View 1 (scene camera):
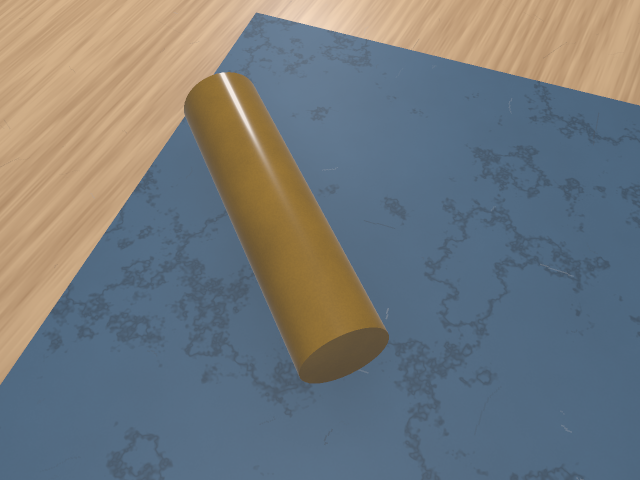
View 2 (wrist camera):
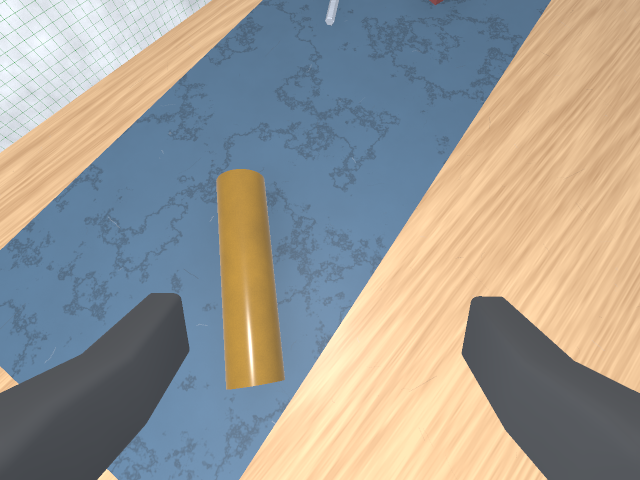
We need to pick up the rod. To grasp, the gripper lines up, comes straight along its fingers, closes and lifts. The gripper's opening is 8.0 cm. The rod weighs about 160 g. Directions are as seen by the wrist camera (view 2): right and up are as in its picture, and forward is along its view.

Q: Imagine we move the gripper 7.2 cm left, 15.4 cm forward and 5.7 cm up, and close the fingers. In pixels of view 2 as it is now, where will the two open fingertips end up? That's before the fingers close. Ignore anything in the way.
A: [172, 196] and [278, 197]

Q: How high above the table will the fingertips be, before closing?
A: 3.8 cm

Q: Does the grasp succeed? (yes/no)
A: no

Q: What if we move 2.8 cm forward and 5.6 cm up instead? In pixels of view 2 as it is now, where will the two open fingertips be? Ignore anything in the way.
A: [215, 153] and [432, 154]

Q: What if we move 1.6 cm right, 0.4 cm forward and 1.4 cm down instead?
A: [243, 367] and [513, 371]

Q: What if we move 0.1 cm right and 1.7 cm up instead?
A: [190, 265] and [470, 267]

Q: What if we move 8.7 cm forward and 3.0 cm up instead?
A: [249, 229] and [396, 230]
